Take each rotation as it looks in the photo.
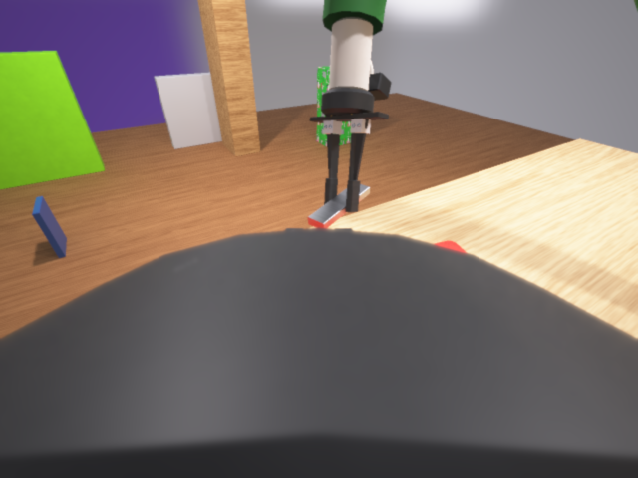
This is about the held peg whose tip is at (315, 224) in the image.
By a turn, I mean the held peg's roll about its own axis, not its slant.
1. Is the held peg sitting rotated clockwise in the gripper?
yes

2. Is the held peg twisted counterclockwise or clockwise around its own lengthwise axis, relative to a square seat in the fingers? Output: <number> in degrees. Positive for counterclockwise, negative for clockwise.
-13

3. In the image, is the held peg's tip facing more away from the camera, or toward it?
toward
